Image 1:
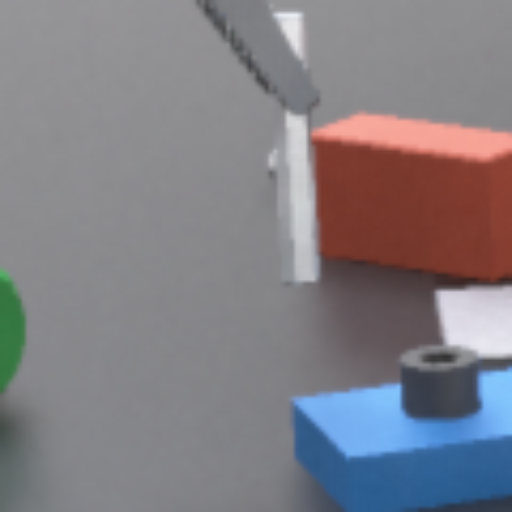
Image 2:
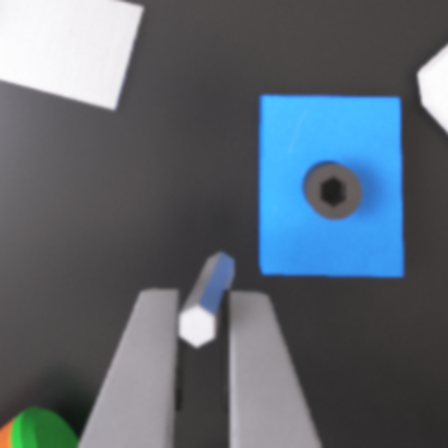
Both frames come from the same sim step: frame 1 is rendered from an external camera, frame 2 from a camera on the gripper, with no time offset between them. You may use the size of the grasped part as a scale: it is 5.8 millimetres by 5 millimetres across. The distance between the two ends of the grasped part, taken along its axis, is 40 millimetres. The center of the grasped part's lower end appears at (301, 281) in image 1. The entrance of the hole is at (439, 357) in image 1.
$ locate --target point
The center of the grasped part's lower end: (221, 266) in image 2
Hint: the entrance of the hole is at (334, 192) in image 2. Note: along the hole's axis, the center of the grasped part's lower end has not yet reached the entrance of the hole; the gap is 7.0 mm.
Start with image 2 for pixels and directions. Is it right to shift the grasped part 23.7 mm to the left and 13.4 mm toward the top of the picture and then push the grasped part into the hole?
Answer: Not yet. That move goes the wrong way. Swing the grasped part's tail end 6° to the right, pivoting on its tip. Move the grasped part 23.7 mm to the right and 13.4 mm toward the top of the picture. Then slide it straight in.
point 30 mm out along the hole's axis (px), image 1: (429, 157)
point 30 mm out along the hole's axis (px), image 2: (366, 218)
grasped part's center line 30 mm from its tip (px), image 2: (204, 308)
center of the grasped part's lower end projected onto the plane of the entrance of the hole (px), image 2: (220, 258)
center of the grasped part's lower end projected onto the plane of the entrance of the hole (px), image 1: (304, 327)
